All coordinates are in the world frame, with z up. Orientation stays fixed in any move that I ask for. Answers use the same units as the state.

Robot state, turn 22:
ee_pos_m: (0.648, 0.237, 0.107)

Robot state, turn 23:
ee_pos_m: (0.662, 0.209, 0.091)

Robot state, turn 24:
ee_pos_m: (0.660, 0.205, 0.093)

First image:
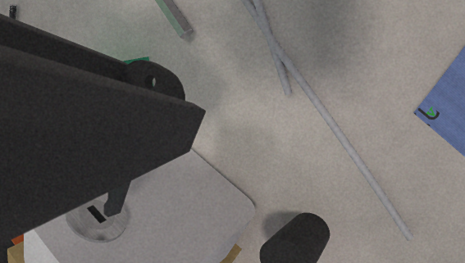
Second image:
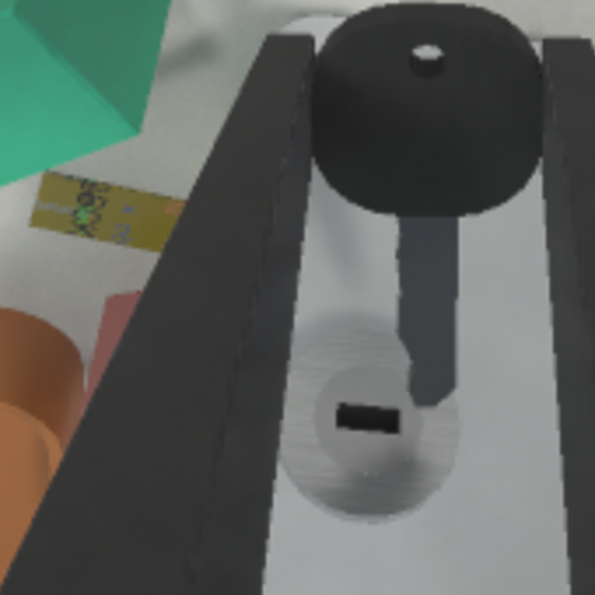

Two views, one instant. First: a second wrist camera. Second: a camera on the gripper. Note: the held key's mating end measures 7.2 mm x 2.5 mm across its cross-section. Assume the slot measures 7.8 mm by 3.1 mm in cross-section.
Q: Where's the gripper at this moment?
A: (0.660, 0.205, 0.093)

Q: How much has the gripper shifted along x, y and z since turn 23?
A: (-0.002, -0.004, 0.002)
